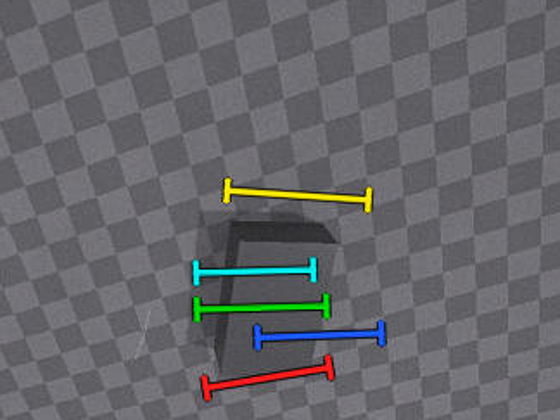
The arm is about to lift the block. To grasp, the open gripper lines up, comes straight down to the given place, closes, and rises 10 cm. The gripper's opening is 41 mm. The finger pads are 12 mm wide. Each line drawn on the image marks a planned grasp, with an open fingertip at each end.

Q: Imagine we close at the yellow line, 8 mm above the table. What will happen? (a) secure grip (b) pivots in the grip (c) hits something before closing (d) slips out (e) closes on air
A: e
